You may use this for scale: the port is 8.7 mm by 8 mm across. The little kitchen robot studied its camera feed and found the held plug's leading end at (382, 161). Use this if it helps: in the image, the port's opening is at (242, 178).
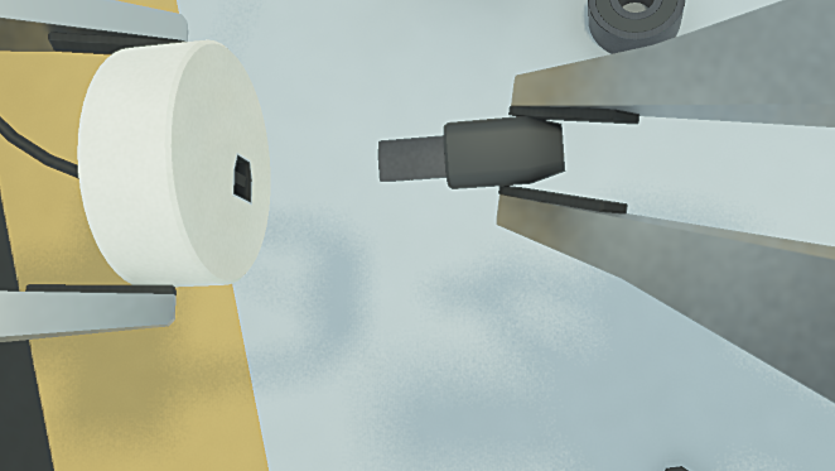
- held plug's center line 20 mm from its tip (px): (494, 153)
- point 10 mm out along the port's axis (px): (292, 175)
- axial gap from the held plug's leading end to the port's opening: 2.88 cm
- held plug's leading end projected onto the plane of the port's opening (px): (232, 172)
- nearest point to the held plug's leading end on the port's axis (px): (389, 168)
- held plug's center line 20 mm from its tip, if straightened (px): (494, 153)
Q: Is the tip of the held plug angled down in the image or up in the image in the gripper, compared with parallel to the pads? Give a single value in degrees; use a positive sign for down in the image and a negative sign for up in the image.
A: 11
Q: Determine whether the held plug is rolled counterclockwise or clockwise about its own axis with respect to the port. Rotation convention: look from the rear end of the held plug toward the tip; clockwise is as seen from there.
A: counterclockwise
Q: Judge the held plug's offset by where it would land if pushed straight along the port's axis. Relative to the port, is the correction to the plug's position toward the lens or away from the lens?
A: Away from the lens
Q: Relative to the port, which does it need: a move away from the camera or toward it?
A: away
